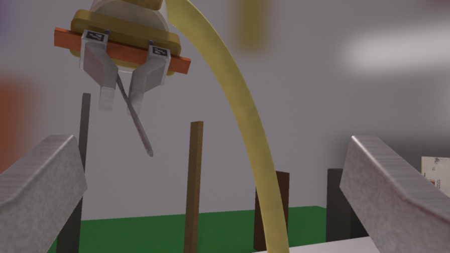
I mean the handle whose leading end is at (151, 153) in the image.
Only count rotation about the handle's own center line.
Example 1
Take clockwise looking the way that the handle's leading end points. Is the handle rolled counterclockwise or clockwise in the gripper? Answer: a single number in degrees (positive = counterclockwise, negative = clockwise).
-24.2
